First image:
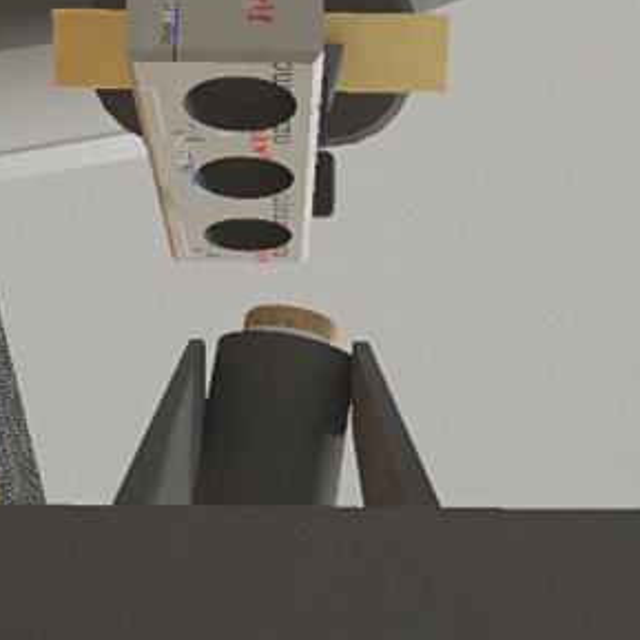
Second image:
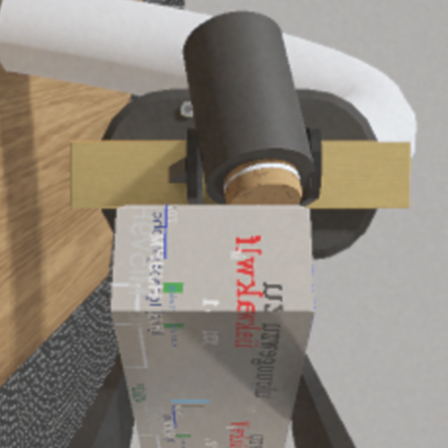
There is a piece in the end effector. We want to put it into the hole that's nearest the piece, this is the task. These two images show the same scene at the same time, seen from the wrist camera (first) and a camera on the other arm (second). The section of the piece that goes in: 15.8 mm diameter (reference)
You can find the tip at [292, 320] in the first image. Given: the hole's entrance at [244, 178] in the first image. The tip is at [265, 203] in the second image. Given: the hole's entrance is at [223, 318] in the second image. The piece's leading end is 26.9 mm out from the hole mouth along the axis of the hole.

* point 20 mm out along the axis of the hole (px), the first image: [241, 283]
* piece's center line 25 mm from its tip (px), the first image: [267, 470]
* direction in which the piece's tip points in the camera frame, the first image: [0.16, -0.90, 0.42]
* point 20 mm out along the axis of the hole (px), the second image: [223, 228]
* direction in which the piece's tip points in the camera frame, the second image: [0.14, 0.87, -0.47]
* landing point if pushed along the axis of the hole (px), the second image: [268, 321]
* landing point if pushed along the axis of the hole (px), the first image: [292, 175]
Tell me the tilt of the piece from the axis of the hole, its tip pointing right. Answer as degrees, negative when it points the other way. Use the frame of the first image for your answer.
+9
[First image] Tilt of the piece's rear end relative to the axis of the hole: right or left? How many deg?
left, 9°
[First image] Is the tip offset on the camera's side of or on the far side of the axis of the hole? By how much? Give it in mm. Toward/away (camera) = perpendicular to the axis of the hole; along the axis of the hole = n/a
camera's side, 1 mm
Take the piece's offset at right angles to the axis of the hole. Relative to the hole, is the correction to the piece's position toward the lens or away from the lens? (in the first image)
Away from the lens
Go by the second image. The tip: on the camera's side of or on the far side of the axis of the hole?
far side
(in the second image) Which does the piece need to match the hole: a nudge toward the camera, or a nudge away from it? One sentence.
It needs a nudge toward the camera.
